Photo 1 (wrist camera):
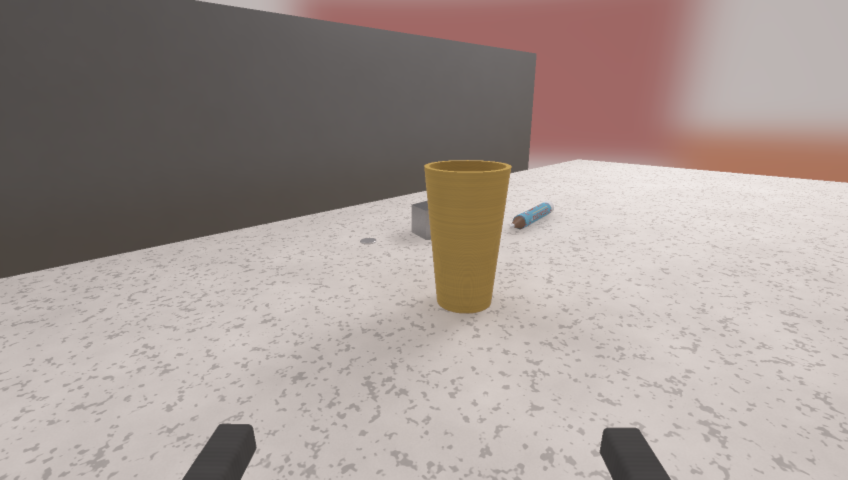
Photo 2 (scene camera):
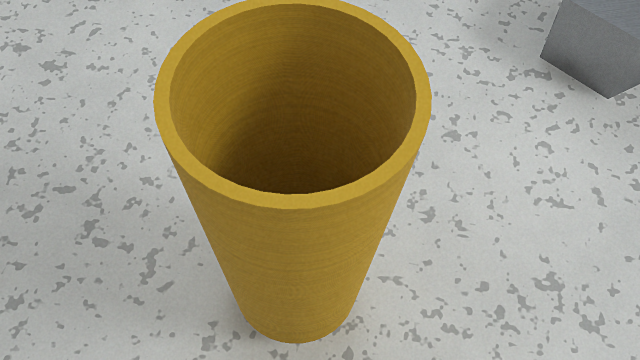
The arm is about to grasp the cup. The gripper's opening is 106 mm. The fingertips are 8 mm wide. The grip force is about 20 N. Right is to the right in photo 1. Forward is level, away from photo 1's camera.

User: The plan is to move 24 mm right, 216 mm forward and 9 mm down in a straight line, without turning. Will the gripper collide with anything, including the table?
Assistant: No
